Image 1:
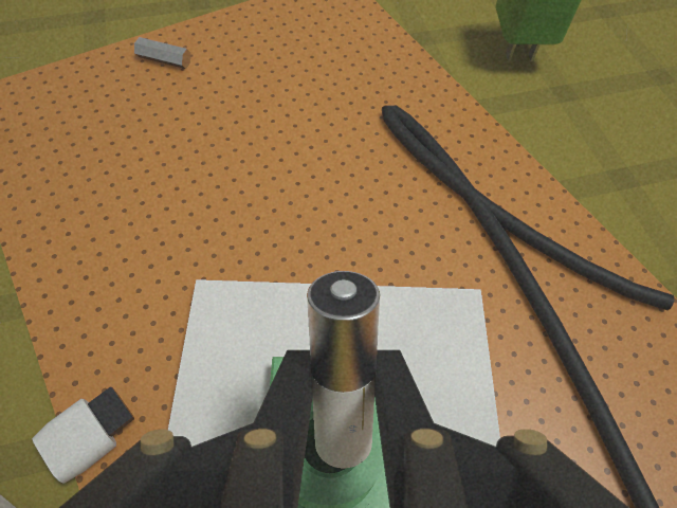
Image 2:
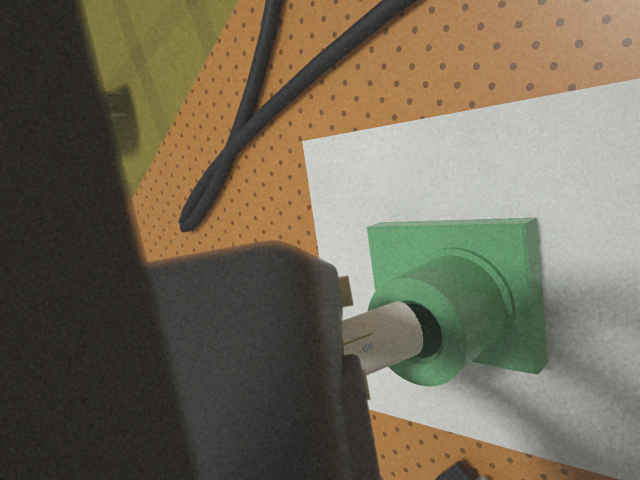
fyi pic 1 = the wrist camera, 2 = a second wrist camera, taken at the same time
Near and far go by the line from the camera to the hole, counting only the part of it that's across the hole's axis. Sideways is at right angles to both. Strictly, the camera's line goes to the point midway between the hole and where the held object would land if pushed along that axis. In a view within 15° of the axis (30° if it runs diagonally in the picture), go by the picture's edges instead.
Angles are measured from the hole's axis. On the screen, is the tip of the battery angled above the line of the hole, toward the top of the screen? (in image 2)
No
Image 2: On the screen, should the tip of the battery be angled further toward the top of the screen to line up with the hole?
Yes
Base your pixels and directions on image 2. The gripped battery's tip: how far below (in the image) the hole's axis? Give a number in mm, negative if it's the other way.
-2.0
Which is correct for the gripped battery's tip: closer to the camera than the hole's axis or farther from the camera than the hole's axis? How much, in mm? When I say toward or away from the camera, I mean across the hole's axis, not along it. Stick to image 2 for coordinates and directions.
Closer, 3.0 mm
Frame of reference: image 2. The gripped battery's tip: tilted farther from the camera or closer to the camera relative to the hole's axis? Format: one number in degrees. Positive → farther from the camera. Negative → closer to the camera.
-20
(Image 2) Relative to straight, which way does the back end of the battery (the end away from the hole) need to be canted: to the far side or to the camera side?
Camera side
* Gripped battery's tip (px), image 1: (343, 442)
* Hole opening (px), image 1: (330, 440)
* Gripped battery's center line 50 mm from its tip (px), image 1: (343, 292)
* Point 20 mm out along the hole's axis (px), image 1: (331, 422)
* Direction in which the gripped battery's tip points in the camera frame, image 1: [0.00, 0.80, 0.59]
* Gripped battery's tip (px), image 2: (406, 327)
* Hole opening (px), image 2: (413, 332)
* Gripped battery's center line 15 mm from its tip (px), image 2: (357, 346)
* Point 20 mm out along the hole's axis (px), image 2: (370, 361)
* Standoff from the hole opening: 4.9 mm
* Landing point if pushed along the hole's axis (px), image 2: (416, 321)
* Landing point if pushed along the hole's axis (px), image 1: (342, 446)
